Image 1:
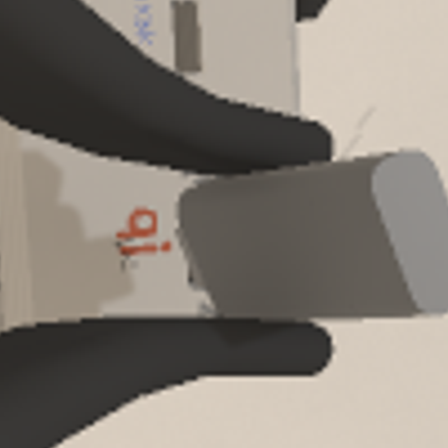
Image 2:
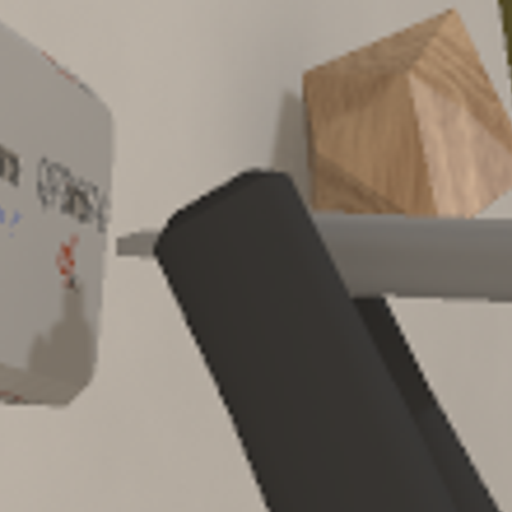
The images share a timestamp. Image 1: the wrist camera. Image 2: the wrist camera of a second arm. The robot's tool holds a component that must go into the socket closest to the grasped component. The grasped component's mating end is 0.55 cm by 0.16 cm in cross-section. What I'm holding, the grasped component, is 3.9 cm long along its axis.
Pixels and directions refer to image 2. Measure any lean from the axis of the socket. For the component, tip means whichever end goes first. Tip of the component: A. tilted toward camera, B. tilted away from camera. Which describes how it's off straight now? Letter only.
B

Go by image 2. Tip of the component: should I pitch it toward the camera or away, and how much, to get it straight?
Toward, 8°

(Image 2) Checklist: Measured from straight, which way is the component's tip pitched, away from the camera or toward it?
The tip is pitched 8° away from the camera.

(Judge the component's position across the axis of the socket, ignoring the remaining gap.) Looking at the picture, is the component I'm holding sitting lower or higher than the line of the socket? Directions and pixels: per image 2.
lower

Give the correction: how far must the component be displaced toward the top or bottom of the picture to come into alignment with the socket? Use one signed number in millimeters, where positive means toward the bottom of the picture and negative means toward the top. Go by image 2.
-3 mm

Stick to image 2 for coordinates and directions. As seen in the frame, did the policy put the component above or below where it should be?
Below

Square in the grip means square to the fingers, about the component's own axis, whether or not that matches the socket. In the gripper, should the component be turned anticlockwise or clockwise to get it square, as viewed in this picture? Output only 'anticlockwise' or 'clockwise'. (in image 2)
clockwise

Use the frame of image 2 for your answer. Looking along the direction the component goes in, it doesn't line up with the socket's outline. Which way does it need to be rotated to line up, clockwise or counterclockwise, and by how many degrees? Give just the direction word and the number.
clockwise 16

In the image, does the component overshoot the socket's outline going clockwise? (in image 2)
No.
